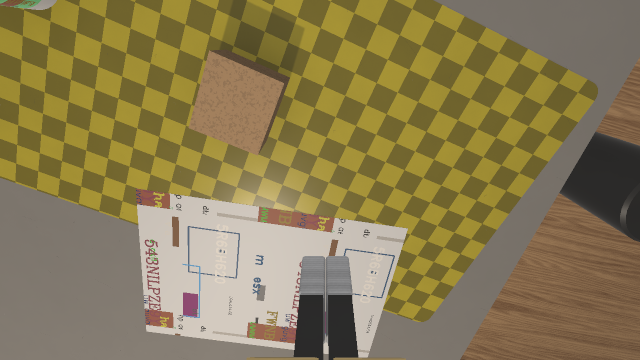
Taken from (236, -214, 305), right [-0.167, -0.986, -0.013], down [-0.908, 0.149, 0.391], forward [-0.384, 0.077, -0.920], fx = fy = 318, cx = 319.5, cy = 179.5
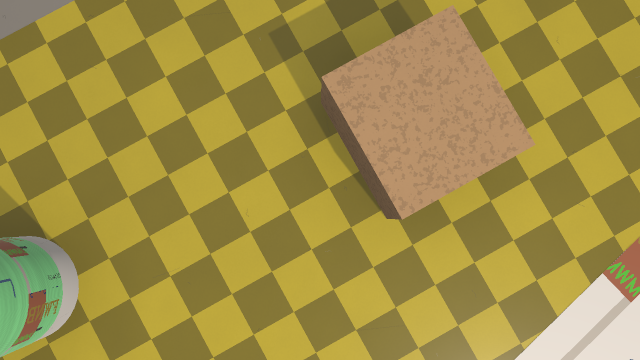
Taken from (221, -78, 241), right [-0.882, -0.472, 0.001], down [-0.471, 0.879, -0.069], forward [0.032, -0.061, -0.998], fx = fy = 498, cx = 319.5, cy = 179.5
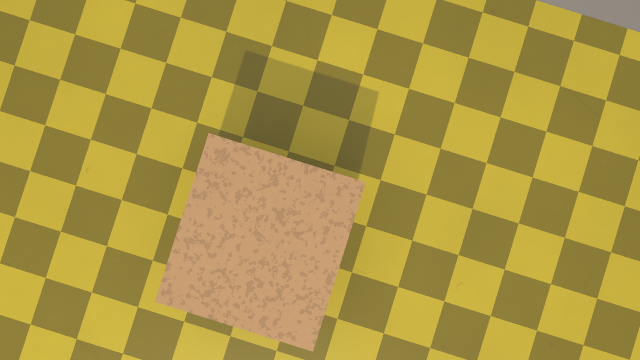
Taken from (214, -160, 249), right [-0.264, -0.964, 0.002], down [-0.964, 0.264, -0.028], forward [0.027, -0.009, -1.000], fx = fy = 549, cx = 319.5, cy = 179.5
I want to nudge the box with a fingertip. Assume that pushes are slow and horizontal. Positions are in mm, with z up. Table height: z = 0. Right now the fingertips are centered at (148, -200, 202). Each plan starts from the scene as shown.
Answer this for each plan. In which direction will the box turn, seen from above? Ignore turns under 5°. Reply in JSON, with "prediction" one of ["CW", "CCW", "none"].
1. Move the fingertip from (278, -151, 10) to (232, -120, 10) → {"prediction": "CCW"}
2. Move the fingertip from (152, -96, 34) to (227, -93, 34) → {"prediction": "CW"}
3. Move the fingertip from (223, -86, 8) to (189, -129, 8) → {"prediction": "CCW"}
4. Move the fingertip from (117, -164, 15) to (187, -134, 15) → {"prediction": "CW"}
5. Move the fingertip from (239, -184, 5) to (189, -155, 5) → {"prediction": "CW"}
